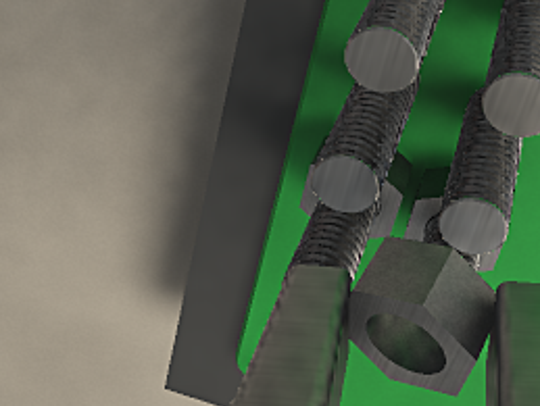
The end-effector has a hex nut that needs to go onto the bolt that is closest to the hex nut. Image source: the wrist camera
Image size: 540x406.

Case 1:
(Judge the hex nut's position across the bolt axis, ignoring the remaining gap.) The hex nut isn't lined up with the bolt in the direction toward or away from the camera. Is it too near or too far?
Too near
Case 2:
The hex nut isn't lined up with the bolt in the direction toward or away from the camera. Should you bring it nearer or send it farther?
Farther
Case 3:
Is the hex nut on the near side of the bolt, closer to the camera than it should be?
Yes
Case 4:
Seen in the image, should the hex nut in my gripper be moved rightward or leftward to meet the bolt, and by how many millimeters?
Rightward, 2.9 mm
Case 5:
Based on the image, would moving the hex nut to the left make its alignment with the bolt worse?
Yes
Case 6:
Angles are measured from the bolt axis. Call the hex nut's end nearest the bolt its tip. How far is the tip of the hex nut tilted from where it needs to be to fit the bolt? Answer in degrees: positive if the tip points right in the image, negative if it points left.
+13°
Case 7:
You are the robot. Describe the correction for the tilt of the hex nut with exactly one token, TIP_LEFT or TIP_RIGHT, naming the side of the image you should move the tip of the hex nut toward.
TIP_LEFT
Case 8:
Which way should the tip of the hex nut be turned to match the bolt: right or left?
Left
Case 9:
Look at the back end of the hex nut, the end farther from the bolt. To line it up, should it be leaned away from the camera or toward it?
Toward it
